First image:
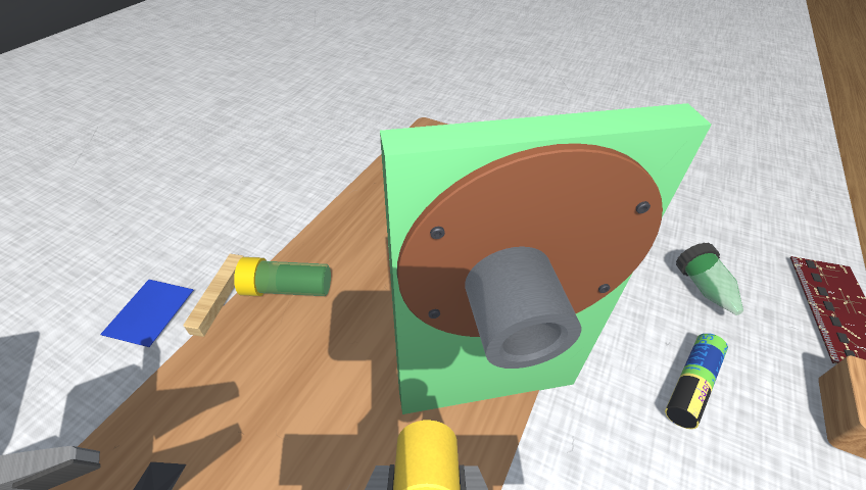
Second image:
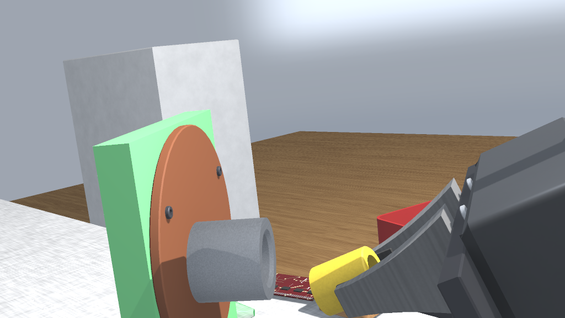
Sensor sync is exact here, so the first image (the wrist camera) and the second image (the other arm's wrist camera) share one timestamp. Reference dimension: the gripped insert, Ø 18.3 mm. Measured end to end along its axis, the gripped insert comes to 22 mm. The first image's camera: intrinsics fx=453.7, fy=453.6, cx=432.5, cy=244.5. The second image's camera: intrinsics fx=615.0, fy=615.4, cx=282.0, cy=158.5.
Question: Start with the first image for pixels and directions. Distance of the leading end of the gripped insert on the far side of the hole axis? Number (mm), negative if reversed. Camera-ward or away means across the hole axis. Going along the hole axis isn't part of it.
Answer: -12.2
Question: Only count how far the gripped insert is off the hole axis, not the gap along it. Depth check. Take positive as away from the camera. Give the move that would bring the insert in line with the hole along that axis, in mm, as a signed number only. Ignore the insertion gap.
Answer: +12.2
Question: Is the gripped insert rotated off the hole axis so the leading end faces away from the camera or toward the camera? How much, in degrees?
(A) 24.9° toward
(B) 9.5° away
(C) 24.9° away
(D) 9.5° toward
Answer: C
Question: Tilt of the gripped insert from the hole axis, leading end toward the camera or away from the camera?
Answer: away
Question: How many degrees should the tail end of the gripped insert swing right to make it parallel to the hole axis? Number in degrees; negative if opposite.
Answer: 5.0
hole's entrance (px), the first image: (533, 343)
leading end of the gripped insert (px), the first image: (427, 442)
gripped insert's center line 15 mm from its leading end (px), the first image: (426, 486)
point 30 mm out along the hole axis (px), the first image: (565, 423)
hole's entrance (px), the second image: (268, 258)
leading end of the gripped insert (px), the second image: (322, 291)
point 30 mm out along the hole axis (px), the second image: (335, 254)
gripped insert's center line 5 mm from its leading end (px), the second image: (334, 286)
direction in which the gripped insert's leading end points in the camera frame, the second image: [-0.82, 0.42, 0.39]
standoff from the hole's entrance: 28.4 mm
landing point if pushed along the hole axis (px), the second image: (246, 294)
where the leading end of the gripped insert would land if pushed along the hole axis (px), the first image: (412, 360)
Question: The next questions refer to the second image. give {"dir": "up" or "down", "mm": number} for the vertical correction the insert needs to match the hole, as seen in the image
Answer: {"dir": "up", "mm": 14.0}
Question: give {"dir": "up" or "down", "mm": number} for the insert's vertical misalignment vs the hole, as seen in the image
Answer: {"dir": "down", "mm": 14.0}
